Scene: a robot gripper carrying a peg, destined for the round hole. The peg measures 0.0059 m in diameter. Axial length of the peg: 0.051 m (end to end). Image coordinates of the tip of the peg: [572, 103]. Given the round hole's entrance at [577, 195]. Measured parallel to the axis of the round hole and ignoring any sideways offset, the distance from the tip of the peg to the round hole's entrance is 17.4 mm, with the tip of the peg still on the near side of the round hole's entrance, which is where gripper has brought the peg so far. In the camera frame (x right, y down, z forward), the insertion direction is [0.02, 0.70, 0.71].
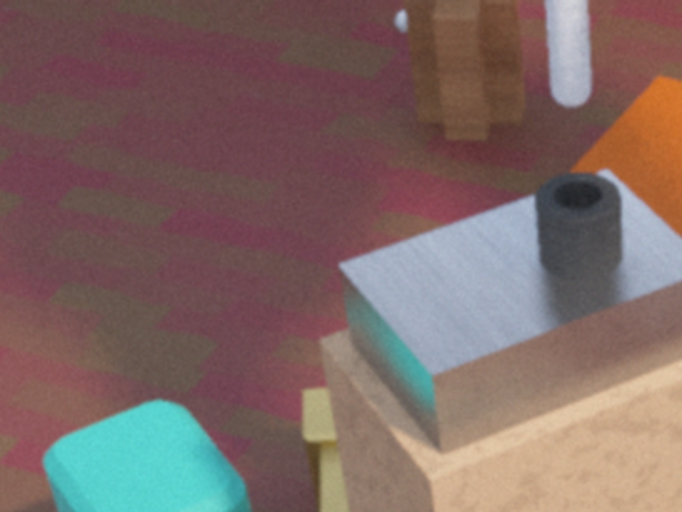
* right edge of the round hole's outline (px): [602, 193]
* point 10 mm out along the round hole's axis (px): [574, 139]
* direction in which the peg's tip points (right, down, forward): [0.02, 0.70, 0.71]
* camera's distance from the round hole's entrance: 31.4 cm
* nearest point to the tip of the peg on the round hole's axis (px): [572, 96]
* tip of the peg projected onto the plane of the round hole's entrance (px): [577, 201]
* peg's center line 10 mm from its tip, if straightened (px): [568, 42]
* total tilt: 0°
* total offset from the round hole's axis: 1.8 mm
